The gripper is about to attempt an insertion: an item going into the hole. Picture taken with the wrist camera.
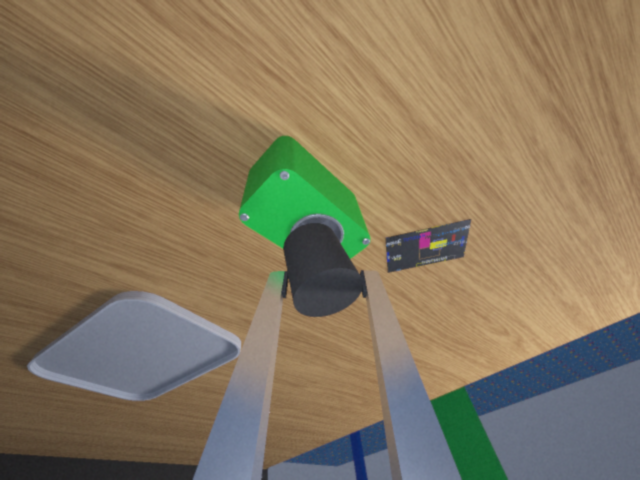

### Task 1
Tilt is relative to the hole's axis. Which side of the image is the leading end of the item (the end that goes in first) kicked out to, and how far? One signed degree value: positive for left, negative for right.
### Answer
11°
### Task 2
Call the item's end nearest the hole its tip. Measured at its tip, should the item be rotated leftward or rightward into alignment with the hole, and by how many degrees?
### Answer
Rightward, 11°
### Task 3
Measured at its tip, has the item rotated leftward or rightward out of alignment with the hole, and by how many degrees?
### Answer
Leftward, 11°
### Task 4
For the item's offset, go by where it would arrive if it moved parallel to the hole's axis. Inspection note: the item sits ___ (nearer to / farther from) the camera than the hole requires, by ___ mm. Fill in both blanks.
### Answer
Nearer to, 16 mm
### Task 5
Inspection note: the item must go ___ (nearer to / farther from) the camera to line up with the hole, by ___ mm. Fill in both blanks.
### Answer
Farther from, 16 mm
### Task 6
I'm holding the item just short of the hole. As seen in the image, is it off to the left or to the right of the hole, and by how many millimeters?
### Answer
To the left, 5 mm
